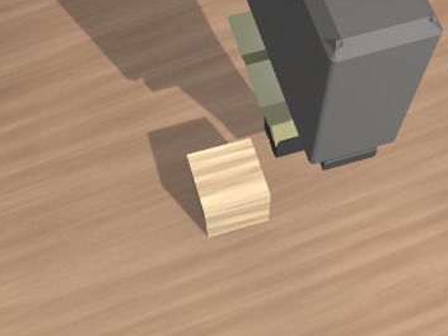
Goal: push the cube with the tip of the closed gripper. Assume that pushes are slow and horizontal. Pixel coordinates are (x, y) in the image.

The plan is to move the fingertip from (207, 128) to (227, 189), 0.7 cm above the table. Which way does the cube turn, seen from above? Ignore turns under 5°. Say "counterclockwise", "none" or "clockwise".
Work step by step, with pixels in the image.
In the image, it goes mostly down.
The center of mass is at (228, 188). Projected to the push's height, it's at (229, 195).
The push's line passes through the center of mass.
Pushing down, through the center of mass, slides it with almost no turn.
Answer: none
